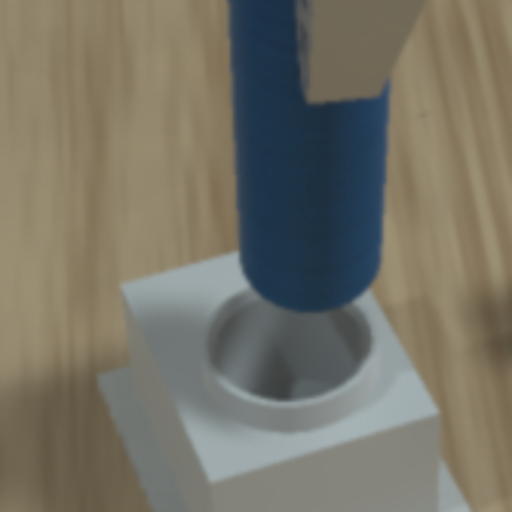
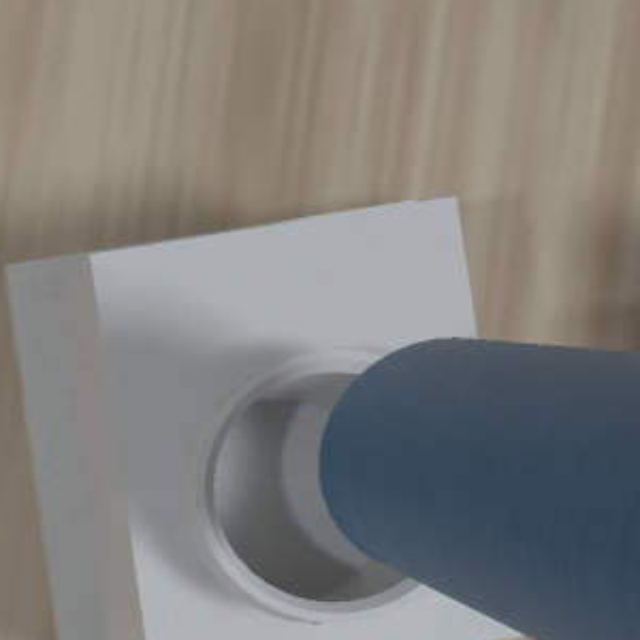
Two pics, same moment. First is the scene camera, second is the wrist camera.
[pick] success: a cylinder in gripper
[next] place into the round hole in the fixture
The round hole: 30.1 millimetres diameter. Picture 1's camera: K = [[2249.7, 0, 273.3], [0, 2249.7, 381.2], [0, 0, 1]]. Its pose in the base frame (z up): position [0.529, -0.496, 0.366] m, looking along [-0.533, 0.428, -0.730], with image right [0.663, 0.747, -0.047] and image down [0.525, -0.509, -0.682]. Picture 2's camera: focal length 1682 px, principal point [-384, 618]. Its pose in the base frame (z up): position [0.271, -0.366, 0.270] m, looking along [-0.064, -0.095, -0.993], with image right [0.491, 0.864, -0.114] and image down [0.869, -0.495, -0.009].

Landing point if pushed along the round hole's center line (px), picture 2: [379, 475]
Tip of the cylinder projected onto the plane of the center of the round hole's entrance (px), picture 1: [314, 331]
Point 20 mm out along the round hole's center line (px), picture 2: [389, 471]
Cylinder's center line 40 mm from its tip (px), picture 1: [310, 124]
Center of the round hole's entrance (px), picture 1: [289, 340]
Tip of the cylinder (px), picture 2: [442, 458]
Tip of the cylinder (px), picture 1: [310, 252]

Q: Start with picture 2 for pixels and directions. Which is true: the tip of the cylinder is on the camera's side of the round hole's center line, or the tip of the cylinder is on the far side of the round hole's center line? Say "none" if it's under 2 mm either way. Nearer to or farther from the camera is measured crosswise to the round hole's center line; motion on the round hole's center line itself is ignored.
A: Far side

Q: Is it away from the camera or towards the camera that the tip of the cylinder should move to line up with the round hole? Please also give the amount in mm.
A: Towards, 5.5 mm
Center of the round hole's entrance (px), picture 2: [336, 486]
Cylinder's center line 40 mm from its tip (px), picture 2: [597, 501]

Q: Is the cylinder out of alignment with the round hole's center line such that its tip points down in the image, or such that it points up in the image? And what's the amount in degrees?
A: Up, 11°
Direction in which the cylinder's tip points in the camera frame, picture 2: [0.12, -0.19, 0.97]
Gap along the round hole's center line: 21.7 mm

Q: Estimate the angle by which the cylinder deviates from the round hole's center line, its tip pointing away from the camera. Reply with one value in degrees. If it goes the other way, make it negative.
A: 4

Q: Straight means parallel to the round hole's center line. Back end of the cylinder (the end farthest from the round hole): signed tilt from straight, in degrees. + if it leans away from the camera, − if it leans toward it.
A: -4°
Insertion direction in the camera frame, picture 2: [0.11, 0.01, 0.99]
